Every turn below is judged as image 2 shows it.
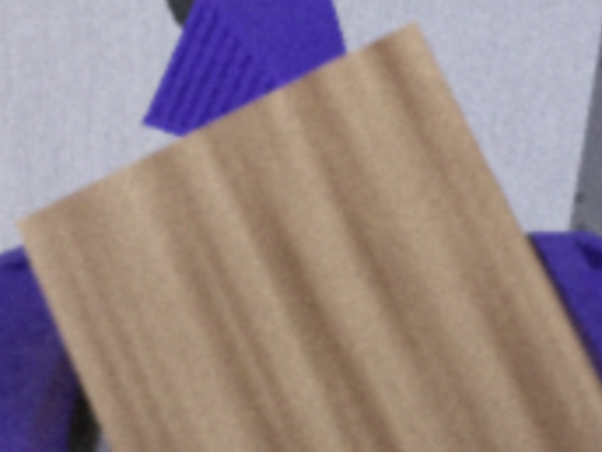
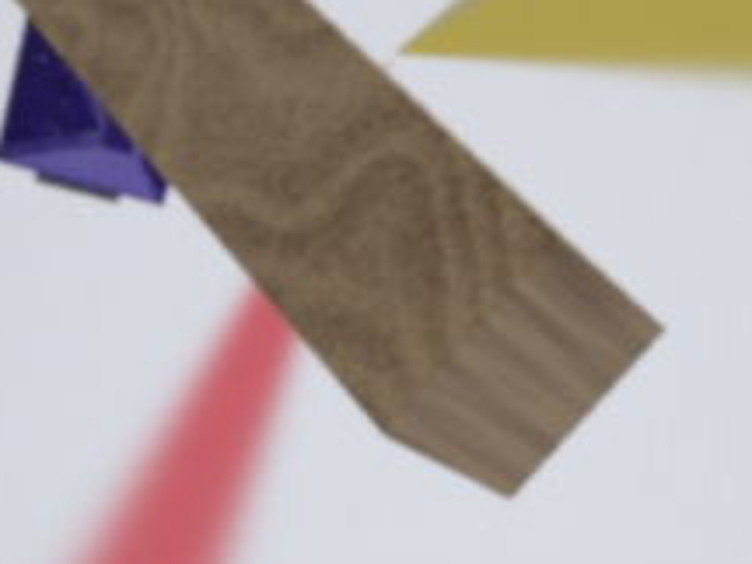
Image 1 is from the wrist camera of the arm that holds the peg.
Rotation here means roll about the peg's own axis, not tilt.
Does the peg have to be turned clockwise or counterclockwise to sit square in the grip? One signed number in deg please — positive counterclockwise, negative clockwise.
26
